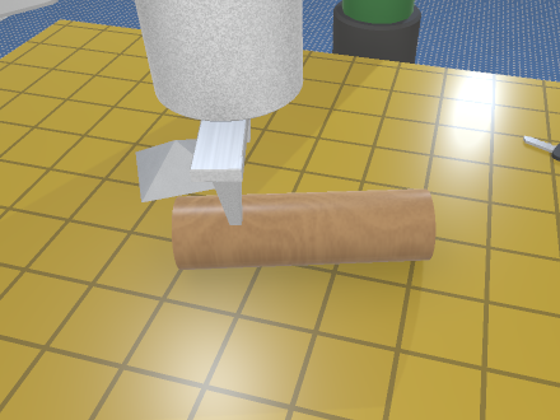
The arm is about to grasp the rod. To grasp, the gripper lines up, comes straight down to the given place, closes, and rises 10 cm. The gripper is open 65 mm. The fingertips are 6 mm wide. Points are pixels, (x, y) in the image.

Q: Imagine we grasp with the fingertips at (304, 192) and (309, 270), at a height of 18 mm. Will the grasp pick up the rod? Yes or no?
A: Yes
